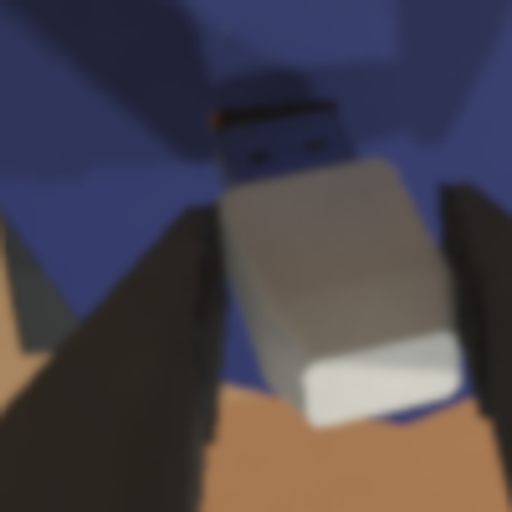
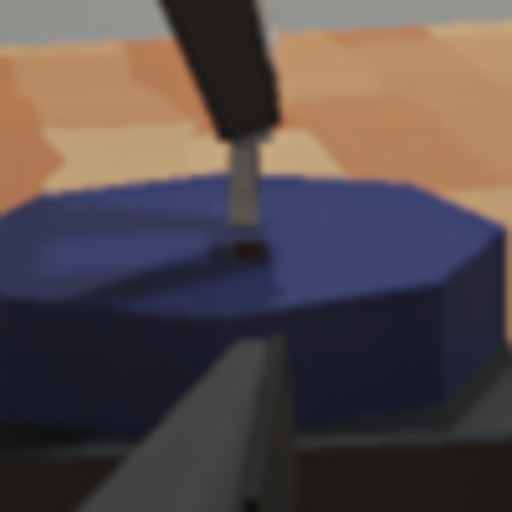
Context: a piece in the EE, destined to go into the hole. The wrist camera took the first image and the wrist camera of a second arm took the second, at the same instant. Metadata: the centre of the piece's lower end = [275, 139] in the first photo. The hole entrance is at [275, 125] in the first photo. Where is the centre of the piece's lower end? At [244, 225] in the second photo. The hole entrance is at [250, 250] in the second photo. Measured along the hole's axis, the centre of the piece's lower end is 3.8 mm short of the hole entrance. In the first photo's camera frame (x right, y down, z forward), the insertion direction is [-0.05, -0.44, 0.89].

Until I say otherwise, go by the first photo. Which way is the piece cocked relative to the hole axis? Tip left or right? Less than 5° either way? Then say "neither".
left
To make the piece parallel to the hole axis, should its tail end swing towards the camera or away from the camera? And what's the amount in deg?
towards, 1°
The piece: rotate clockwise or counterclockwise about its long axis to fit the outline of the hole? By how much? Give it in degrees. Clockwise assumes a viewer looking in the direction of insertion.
0°
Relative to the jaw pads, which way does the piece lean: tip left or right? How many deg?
left, 12°
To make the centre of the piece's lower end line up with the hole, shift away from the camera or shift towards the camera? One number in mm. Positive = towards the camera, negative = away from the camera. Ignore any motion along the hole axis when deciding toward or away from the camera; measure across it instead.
-0.8
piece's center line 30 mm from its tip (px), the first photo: [363, 337]
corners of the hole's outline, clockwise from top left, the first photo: [209, 109], [336, 99], [340, 141], [214, 152]
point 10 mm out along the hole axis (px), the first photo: [276, 182]
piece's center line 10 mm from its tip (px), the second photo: [244, 157]
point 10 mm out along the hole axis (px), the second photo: [248, 184]
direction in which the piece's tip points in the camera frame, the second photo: [0.00, 1.00, -0.05]
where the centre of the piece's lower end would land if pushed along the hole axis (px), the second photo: [244, 250]
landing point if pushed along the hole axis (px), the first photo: [274, 118]
